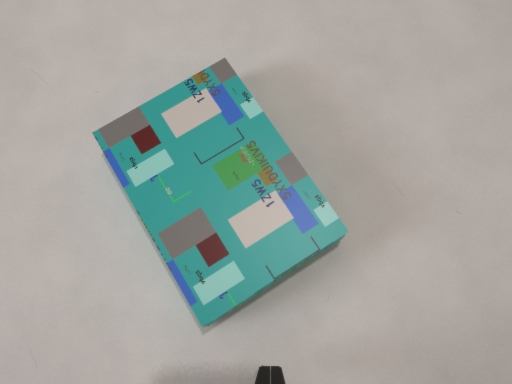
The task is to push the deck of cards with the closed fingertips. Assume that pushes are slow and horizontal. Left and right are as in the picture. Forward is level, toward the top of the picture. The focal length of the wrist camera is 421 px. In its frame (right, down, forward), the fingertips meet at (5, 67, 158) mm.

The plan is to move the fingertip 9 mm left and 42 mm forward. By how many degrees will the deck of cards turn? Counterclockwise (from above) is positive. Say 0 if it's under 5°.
0

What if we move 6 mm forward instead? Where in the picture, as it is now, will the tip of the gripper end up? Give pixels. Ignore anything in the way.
(270, 354)
